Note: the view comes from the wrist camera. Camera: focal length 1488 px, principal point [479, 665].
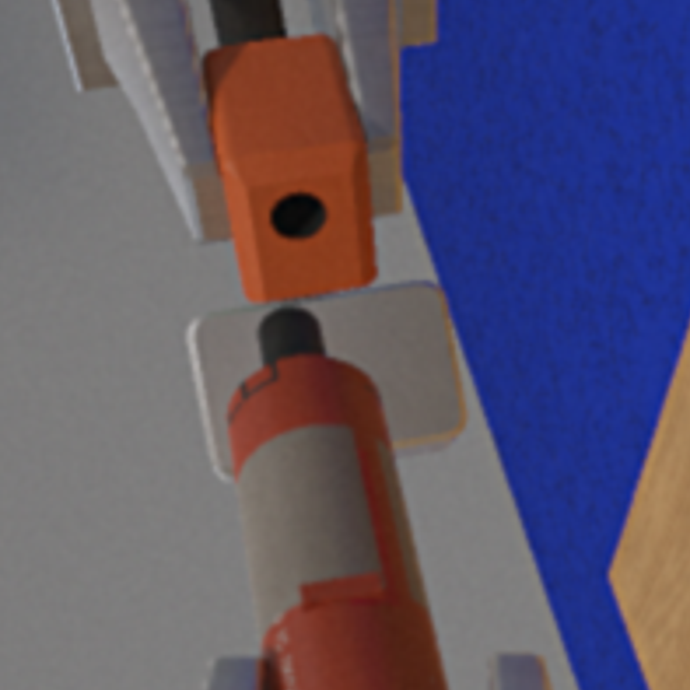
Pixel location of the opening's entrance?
[298, 216]

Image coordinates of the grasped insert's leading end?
[288, 329]

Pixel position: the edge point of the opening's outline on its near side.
[293, 192]

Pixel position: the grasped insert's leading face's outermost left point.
[257, 335]

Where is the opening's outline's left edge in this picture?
[269, 222]

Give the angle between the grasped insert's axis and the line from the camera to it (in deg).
42 degrees

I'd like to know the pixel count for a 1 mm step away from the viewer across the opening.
7.0

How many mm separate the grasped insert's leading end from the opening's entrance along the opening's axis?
29.2 mm

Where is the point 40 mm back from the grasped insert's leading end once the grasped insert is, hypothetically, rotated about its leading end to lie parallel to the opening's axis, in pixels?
[356, 637]

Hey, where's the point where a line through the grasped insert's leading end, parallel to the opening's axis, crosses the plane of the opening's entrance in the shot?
[251, 156]

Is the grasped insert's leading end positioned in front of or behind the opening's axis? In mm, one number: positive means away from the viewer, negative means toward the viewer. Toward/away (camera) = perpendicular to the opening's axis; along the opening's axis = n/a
-9.3

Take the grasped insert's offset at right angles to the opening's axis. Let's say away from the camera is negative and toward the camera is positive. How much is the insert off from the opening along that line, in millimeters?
+9.3 mm

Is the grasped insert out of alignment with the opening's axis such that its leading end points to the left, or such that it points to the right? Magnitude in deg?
Right, 1 degree

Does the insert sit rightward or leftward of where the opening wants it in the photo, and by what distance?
Leftward, 3.8 mm

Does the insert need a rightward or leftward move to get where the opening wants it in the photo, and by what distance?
Rightward, 3.8 mm
